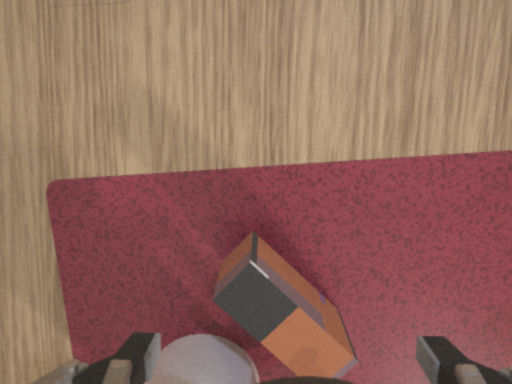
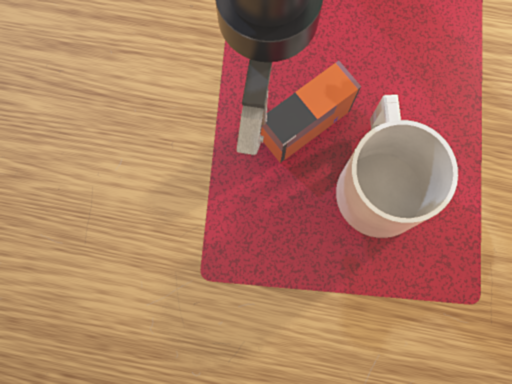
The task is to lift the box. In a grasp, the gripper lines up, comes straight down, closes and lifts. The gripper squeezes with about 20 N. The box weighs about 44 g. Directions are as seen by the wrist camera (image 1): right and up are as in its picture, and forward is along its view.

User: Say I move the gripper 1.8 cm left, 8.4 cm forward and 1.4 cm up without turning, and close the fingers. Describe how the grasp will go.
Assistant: A finger catches its edge, and pushes it aside.
